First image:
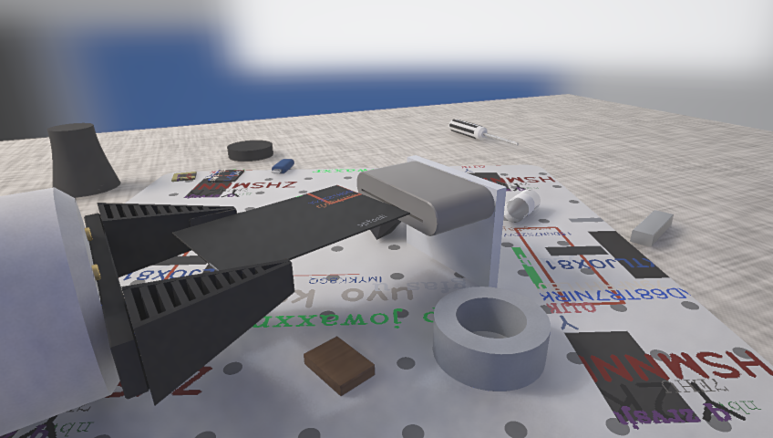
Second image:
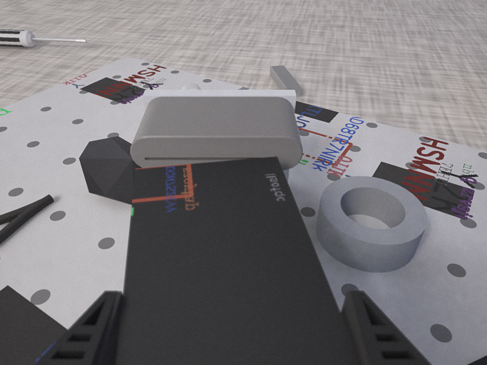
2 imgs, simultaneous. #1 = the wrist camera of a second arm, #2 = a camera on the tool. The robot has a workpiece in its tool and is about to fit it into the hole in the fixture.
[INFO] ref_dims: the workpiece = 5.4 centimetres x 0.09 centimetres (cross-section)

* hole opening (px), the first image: [389, 204]
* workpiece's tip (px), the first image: [371, 198]
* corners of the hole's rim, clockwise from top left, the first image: [362, 188], [421, 219], [421, 222], [362, 191]
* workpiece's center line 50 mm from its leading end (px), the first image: [282, 227]
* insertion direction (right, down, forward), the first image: [0.83, -0.23, 0.51]
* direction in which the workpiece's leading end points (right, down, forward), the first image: [0.73, -0.28, 0.62]
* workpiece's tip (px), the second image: [207, 163]
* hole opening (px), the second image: [210, 158]
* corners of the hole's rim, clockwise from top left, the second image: [146, 157], [274, 157], [274, 160], [147, 160]
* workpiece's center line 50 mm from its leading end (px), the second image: [223, 264]
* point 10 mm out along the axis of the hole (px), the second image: [209, 173]
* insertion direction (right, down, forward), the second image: [0.00, -0.61, 0.79]
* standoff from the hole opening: 11 mm
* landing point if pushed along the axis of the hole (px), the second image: [209, 147]
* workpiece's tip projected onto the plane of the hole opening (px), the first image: [389, 193]
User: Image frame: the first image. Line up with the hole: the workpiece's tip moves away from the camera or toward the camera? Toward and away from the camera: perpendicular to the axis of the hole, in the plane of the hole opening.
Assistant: away
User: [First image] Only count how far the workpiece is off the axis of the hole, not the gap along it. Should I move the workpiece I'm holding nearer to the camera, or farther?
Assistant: I should move it farther.
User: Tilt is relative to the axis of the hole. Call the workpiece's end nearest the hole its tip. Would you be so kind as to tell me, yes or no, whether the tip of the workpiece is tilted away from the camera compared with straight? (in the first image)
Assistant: Yes
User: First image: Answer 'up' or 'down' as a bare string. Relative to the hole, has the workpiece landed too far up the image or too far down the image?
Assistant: up
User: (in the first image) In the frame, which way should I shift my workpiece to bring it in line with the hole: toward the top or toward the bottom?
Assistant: bottom
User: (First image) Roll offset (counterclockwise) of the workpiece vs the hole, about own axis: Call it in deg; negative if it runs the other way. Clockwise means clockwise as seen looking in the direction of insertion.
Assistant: 0.0
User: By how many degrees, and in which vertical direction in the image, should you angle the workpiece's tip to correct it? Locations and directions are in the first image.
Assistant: 3.7° down
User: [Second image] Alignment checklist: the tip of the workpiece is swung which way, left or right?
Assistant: left
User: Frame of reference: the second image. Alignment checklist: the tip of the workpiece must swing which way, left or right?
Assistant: right
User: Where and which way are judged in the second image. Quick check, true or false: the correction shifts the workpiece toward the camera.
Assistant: False
